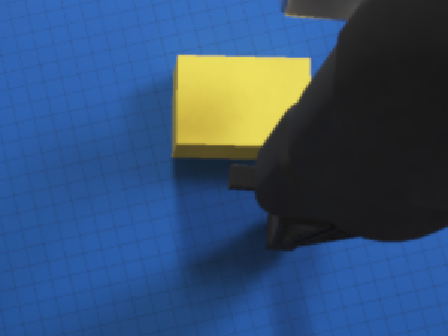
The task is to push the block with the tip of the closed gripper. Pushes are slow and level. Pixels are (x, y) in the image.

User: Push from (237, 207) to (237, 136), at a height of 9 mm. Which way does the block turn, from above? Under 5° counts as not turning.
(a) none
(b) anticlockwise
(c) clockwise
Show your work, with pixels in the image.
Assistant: In the image, it goes mostly up.
The center of mass is at (239, 108). Projected to the push's height, it's at (237, 112).
The push's line passes through the center of mass.
Pushing up, through the center of mass, slides it with almost no turn.
Answer: a
